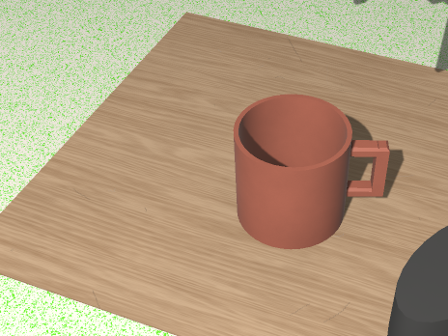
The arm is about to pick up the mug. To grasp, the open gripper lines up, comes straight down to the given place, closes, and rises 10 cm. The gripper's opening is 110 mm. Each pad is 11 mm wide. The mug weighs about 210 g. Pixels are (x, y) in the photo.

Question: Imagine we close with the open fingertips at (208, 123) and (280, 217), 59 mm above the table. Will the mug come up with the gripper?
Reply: No.
